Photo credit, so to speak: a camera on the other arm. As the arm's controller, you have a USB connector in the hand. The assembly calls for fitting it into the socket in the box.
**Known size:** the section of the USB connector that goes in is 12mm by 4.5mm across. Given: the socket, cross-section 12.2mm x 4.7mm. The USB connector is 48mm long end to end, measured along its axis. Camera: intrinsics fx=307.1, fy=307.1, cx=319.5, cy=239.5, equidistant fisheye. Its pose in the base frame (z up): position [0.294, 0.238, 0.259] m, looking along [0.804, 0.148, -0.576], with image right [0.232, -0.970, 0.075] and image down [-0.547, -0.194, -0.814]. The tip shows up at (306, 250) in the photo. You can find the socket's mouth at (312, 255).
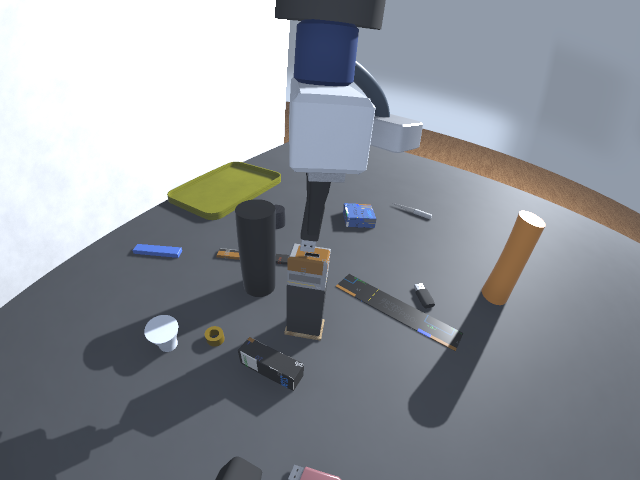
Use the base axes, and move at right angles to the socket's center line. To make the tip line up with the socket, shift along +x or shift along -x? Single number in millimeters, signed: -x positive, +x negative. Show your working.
Move right ≈ 4.8 mm, along [0.22, -0.98, 0.00]
Move to the far side ≈ -0.4 mm, along [0.98, 0.22, 0.00]
x: 4.8 × 0.22 + -0.4 × 0.98 = 0.7 mm
=> -0.7
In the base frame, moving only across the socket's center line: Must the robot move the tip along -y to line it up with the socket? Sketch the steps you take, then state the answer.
Move right ≈ 4.8 mm, along [0.22, -0.98, 0.00]
Move to the far side ≈ -0.4 mm, along [0.98, 0.22, 0.00]
y: 4.8 × -0.98 + -0.4 × 0.22 = -4.8 mm
=> yes
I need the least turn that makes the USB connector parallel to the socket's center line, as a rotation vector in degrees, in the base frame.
[-4, -10, 0]
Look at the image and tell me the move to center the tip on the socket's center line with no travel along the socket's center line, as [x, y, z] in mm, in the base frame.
[0.6, -4.7, 0.0]
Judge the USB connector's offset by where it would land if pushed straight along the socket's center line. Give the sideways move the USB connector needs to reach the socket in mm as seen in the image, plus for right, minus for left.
+4.8 mm
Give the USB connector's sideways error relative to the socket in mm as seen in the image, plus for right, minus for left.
-4.8 mm
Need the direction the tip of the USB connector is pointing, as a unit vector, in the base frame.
[-0.17, 0.07, -0.98]
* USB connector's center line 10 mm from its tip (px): (308, 240)
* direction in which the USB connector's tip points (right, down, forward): [-0.18, 0.88, 0.44]
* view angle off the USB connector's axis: 61°
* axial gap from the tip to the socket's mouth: 4.2 mm
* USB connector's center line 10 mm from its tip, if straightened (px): (307, 241)
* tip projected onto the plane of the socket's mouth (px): (306, 254)
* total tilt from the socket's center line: 10°
